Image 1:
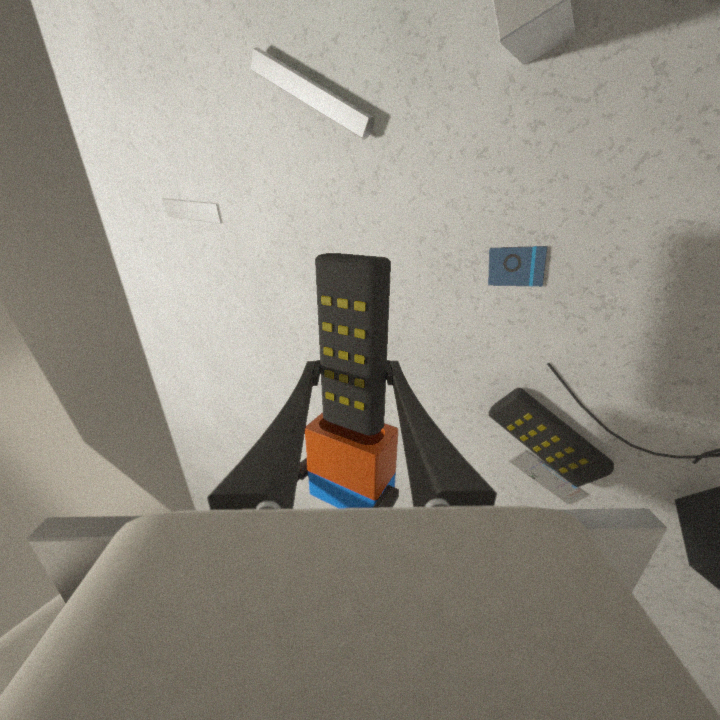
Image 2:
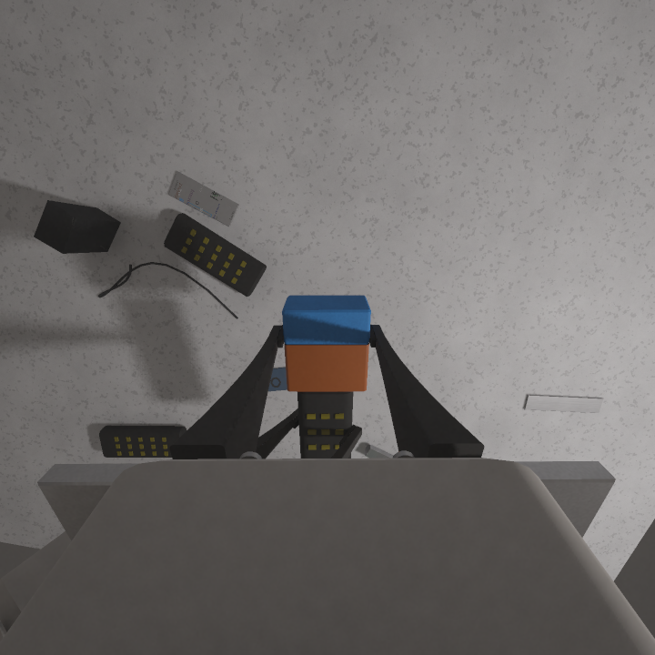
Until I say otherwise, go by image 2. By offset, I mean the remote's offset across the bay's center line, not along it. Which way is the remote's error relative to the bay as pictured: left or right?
Left
